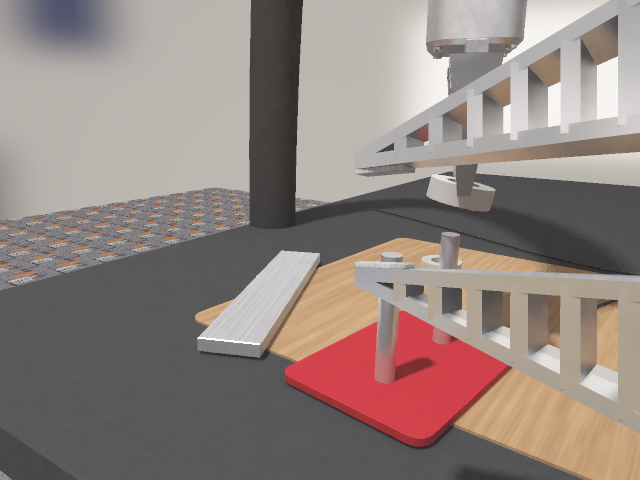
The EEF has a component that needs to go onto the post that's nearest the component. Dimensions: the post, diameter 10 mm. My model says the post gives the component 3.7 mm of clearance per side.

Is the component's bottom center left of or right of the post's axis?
right
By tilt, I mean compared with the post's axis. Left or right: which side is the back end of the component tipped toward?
Right
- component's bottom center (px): (457, 202)
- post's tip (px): (450, 234)
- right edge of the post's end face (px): (460, 234)
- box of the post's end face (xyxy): [441, 232, 460, 236]
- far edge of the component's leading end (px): (457, 197)
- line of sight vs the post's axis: 77°
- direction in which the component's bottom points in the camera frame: [-0.19, 0.94, 0.28]
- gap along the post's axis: 17.8 mm
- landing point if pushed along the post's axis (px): (454, 234)
